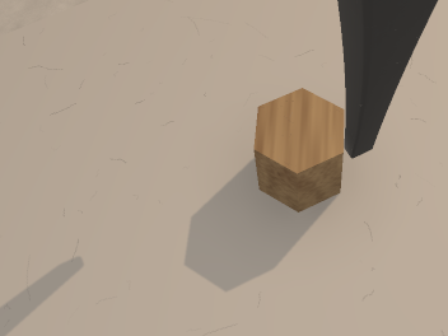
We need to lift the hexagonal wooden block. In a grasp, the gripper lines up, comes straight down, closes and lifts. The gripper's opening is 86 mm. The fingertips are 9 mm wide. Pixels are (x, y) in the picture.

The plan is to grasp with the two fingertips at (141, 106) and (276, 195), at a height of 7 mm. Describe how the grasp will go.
A finger hits the hexagonal wooden block on the way in.
